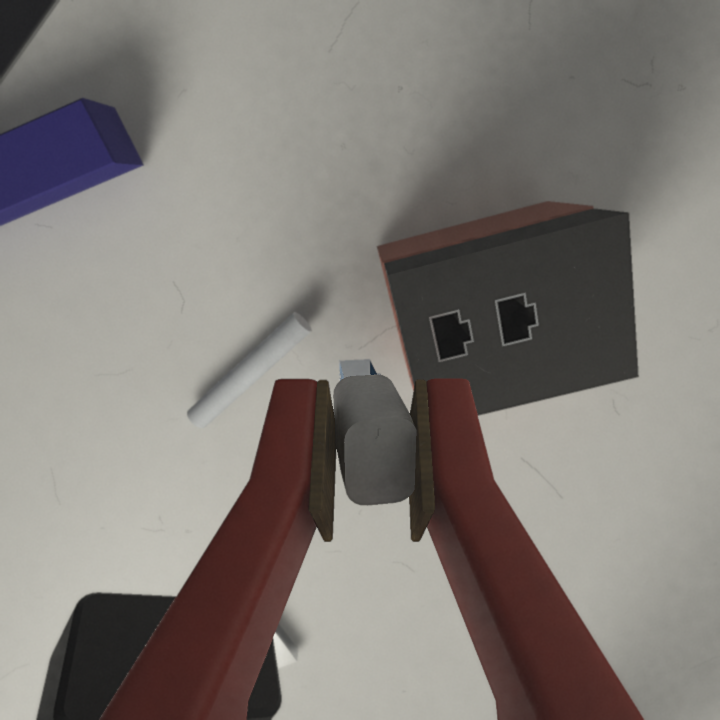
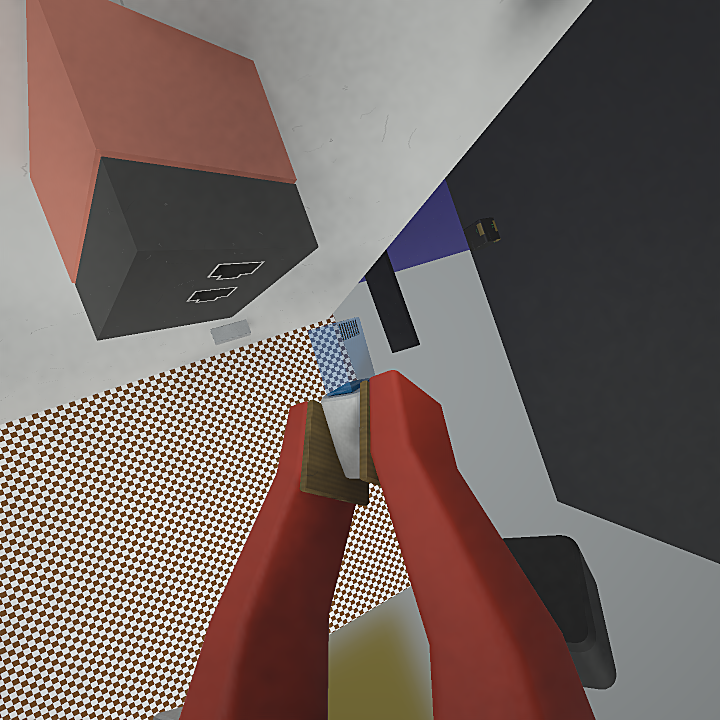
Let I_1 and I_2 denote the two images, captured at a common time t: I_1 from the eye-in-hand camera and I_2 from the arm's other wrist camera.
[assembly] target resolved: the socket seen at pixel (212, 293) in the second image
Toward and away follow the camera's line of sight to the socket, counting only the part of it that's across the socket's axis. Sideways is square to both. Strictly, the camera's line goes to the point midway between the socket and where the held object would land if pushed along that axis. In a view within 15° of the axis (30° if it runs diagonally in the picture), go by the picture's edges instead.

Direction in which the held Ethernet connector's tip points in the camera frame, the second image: [-0.27, -0.95, -0.14]
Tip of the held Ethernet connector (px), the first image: (354, 384)
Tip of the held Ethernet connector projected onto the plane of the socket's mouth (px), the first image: (354, 348)
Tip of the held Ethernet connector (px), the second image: (334, 323)
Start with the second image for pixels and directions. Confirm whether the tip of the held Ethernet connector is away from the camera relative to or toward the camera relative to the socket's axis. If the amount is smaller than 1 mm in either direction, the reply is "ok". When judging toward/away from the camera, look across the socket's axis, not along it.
Toward
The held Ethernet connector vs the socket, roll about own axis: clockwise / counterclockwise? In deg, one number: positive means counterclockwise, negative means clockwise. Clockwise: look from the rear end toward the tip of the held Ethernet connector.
-14.3
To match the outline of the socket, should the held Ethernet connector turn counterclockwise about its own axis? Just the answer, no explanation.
Yes
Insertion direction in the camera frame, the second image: [-0.34, -0.94, -0.04]
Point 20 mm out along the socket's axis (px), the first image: (541, 344)
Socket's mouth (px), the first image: (513, 320)
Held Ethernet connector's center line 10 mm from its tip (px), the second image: (346, 366)
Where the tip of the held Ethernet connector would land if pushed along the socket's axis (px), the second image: (296, 220)
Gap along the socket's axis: 24.0 mm
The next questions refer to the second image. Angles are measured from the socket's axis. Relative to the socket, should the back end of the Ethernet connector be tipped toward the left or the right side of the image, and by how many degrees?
Toward the right side, 2.9 degrees
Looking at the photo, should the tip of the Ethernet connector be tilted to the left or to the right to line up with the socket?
To the left.
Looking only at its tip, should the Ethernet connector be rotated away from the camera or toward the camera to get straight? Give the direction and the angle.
Away from the camera, 6.9°
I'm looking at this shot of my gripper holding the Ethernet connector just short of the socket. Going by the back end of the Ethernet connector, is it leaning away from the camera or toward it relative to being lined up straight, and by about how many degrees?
Away from the camera, 6.9°
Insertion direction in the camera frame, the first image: [-0.03, -0.35, 0.94]
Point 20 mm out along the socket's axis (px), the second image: (236, 356)
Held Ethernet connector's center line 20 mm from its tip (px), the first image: (368, 423)
